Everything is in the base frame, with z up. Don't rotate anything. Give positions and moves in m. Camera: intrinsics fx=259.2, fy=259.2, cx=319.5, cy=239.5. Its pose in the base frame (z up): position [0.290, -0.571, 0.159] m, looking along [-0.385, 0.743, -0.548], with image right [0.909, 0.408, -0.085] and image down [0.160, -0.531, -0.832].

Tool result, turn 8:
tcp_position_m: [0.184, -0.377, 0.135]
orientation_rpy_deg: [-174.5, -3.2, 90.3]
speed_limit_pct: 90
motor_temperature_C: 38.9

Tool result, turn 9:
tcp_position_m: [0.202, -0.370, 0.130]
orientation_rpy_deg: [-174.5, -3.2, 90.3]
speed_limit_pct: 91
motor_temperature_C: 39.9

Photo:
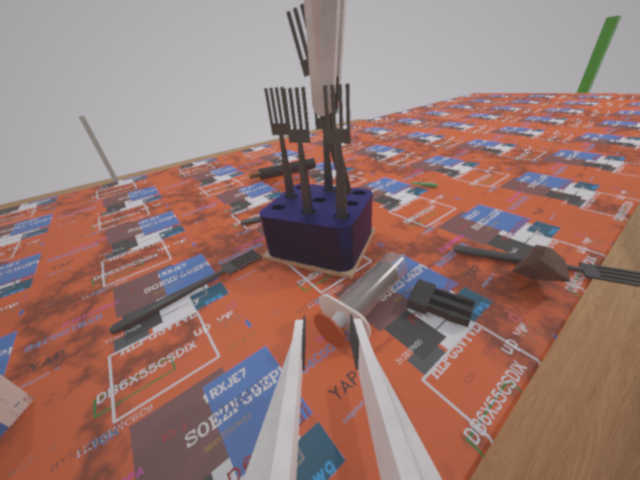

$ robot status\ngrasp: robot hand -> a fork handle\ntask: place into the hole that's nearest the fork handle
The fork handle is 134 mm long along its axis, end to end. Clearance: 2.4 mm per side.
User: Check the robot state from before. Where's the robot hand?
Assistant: [0.202, -0.370, 0.130]
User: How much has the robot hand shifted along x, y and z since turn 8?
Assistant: [0.018, 0.007, -0.005]
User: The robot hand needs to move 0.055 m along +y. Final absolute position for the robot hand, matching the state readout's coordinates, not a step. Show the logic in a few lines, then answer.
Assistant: Now at [0.202, -0.370, 0.130]
Move by [0.000, 0.055, 0.000]
x: 0.202 + 0.000 = 0.202
y: -0.370 + 0.055 = -0.315
z: 0.130 + 0.000 = 0.130
So: [0.202, -0.315, 0.130]
